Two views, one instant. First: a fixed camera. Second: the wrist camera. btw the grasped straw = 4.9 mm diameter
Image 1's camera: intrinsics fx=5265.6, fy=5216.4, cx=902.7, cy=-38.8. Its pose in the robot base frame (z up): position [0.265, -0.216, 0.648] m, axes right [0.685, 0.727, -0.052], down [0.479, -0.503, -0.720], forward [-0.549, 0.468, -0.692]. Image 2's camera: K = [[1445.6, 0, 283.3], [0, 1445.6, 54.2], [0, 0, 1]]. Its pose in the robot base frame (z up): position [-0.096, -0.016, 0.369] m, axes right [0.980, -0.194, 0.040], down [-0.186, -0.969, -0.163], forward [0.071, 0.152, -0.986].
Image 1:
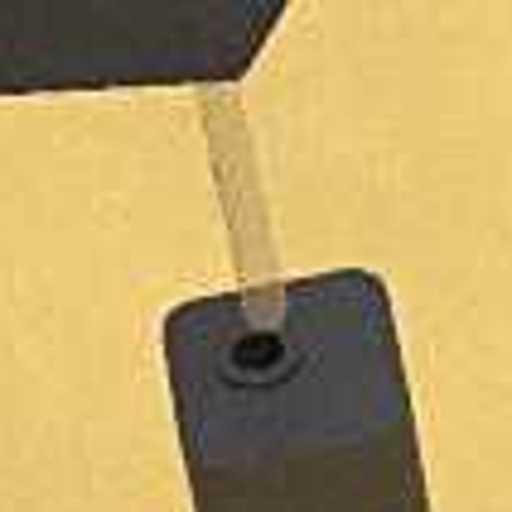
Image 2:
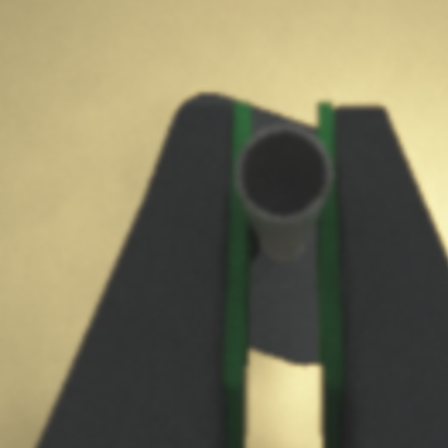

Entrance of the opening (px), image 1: (257, 351)
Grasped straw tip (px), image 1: (267, 314)
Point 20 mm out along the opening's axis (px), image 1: (232, 232)
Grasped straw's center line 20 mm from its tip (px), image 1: (239, 188)
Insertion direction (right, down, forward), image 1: [0.05, 0.72, 0.69]
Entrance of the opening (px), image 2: (233, 244)
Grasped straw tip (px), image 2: (283, 238)
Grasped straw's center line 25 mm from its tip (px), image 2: (283, 227)
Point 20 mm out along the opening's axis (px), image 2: (234, 237)
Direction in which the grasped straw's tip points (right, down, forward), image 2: [0.00, 0.17, 0.99]
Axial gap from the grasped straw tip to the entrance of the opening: 11.0 mm
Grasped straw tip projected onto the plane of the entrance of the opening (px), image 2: (279, 242)
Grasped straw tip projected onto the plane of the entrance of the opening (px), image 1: (280, 379)
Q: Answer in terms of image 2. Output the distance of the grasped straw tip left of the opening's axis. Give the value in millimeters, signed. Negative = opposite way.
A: -5.3
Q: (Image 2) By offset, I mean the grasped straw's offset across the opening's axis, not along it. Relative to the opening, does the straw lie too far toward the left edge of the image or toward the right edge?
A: It lies too far toward the right edge.
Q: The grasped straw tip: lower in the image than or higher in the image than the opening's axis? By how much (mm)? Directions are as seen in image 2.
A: 0.2 mm higher
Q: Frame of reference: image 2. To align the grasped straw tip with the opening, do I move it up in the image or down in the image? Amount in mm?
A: 0.2 mm down
